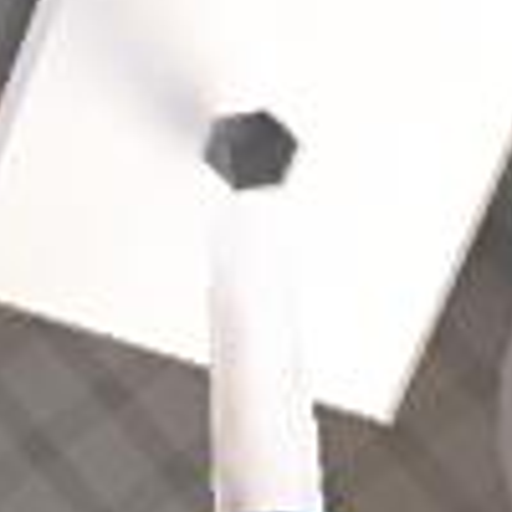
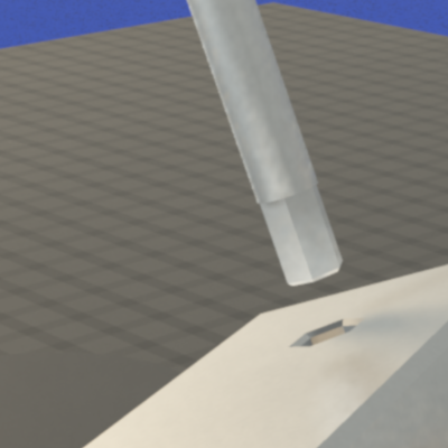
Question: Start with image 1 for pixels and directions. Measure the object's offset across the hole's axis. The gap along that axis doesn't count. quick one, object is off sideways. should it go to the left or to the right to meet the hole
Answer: to the right
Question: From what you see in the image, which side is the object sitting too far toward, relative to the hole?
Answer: The left
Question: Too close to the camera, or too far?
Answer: Too far.
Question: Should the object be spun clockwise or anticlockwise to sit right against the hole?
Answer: clockwise
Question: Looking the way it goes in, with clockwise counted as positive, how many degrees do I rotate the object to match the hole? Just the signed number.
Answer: +19
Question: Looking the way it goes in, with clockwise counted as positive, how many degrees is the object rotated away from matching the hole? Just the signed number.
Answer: -19
